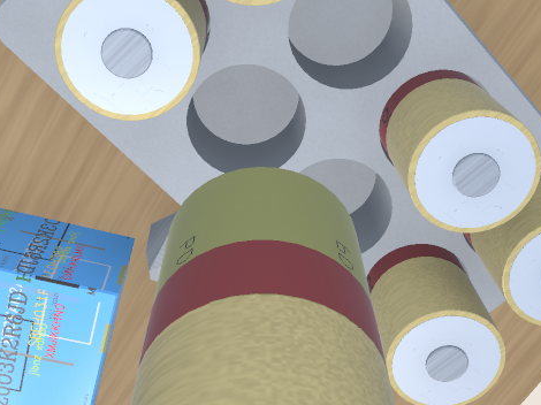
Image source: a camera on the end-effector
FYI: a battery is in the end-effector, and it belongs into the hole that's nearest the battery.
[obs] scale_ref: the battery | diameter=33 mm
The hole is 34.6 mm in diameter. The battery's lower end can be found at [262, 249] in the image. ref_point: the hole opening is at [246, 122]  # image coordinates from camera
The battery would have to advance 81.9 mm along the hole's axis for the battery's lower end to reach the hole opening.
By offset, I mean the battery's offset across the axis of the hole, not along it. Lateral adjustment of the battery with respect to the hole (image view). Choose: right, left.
Left

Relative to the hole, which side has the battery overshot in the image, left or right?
Right

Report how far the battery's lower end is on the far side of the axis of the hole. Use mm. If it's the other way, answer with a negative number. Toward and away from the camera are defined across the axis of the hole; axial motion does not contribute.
-5

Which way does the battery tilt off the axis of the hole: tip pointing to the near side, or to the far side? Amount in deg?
4° to the near side

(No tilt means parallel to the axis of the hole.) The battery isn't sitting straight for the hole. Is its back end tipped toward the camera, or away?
Away

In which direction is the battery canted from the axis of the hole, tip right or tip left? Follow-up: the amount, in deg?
2° right
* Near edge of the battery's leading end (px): [259, 165]
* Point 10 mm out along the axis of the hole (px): [246, 134]
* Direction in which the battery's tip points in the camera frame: [0.00, -0.41, 0.91]
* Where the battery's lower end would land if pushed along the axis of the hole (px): [254, 104]
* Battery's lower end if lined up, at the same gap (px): [248, 275]
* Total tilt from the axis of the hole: 5°
